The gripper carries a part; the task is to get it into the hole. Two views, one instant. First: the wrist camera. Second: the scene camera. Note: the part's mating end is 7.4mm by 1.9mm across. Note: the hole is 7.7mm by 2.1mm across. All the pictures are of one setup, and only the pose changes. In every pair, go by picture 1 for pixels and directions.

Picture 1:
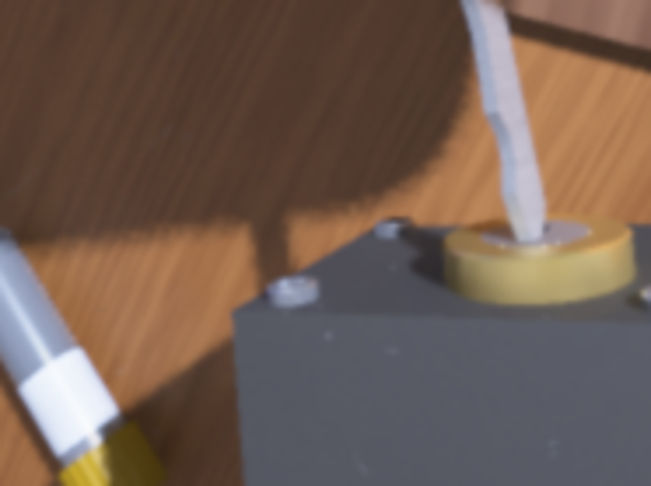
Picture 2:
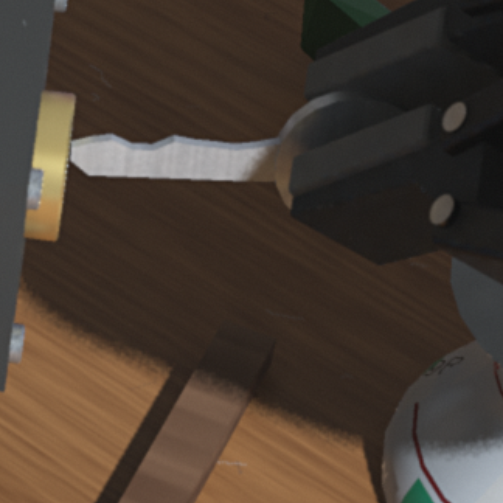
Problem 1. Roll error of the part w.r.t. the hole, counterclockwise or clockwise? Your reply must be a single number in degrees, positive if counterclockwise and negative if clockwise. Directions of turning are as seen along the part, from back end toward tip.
-11
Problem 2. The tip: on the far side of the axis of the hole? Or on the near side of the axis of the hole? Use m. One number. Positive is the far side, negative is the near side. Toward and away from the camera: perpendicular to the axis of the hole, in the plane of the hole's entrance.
-0.0041
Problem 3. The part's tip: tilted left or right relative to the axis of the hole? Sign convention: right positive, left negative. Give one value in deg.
+7
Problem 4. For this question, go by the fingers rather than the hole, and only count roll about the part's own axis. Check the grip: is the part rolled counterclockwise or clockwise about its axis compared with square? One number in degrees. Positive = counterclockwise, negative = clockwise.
-31
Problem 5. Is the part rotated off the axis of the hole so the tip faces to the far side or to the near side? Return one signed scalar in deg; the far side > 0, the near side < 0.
-1
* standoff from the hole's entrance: 0.0003 m

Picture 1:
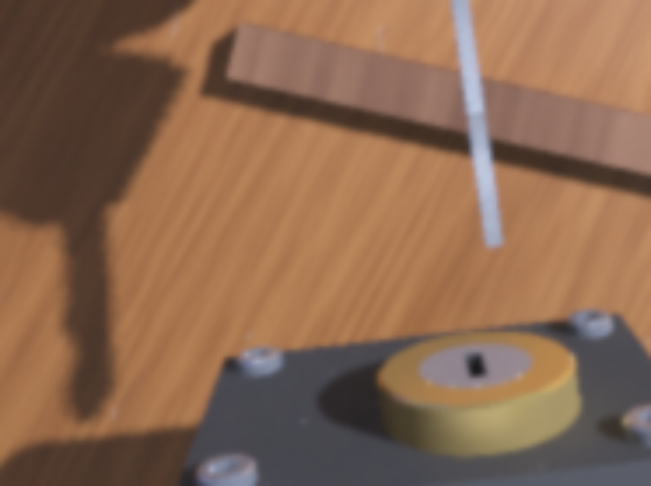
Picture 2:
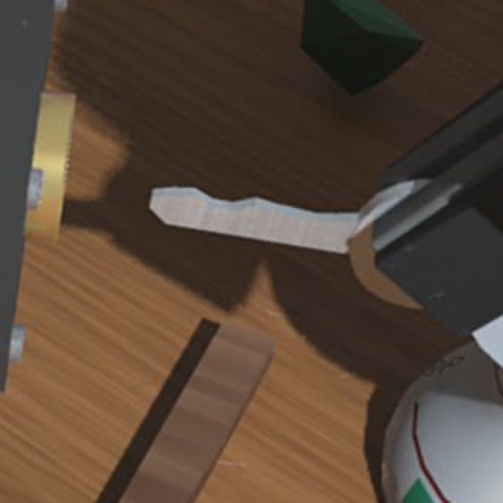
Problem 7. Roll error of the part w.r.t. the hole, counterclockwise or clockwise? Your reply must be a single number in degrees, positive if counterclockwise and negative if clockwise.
-3
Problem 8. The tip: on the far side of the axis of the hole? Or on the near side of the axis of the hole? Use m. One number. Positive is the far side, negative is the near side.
+0.0010
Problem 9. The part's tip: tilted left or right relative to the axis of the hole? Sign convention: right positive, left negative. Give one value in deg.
+2
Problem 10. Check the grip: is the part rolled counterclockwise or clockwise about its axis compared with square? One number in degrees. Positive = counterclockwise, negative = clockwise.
0
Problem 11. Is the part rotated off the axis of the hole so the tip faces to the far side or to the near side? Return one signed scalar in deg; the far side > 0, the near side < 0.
-5
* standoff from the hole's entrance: 0.0135 m

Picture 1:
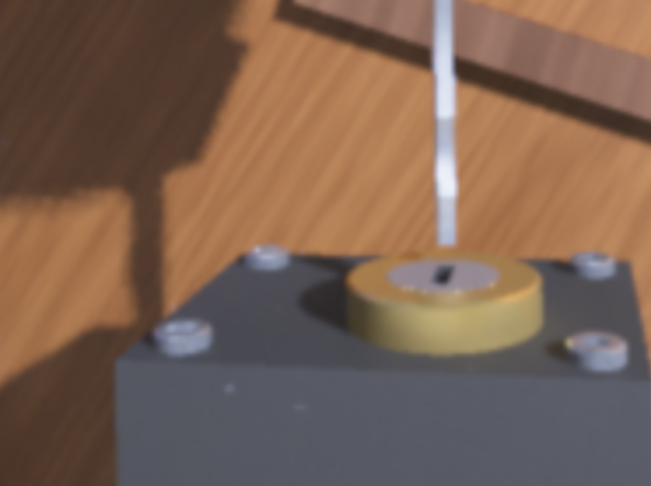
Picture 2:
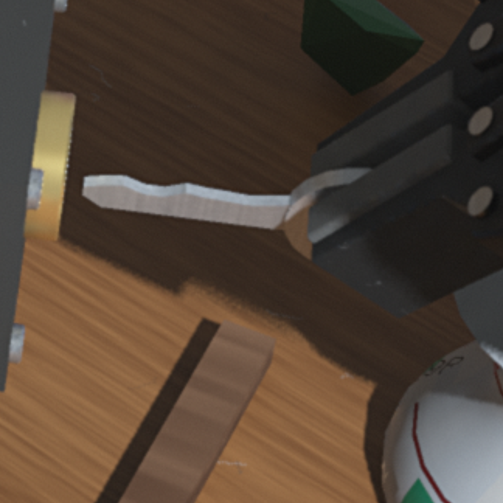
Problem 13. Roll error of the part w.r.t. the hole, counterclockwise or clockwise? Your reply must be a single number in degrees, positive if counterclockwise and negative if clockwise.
+11
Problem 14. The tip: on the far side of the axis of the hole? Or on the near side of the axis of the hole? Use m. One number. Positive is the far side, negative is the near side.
+0.0033
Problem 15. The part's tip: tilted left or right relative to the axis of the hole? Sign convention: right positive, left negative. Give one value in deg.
0
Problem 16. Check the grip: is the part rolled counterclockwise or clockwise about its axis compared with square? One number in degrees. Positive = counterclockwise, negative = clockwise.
+4
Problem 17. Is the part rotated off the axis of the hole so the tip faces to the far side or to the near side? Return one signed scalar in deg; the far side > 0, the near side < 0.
0
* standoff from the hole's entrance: 0.0030 m

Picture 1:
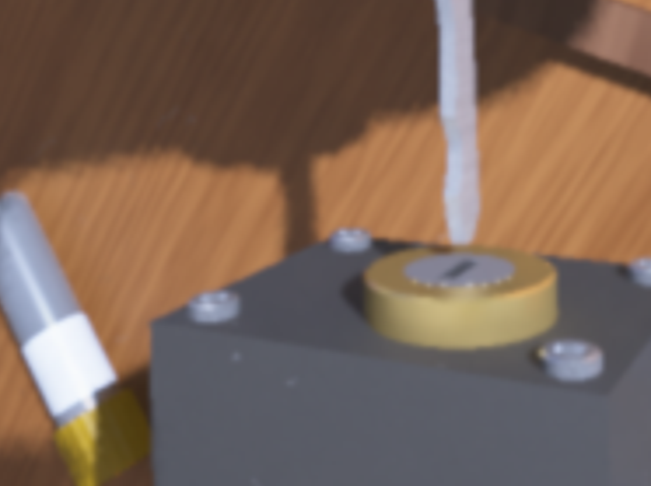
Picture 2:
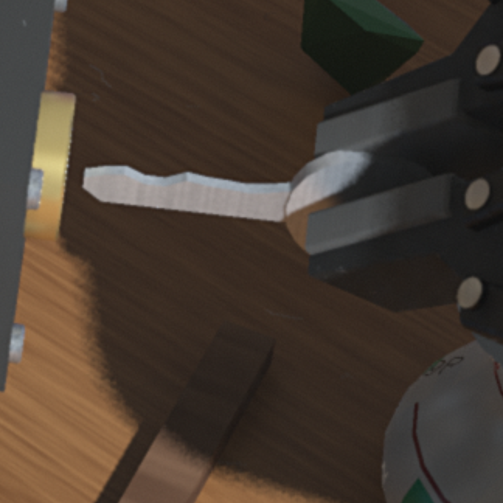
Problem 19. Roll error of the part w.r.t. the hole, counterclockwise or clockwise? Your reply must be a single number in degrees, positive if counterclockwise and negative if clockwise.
+2
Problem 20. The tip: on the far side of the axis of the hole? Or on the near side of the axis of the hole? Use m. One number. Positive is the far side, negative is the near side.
+0.0022
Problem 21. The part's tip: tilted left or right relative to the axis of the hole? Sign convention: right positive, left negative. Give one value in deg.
0
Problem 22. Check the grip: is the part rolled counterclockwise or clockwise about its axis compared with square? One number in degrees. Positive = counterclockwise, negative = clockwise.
-23
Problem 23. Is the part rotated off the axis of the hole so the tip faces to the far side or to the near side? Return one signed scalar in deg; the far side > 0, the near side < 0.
+1
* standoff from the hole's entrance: 0.0029 m
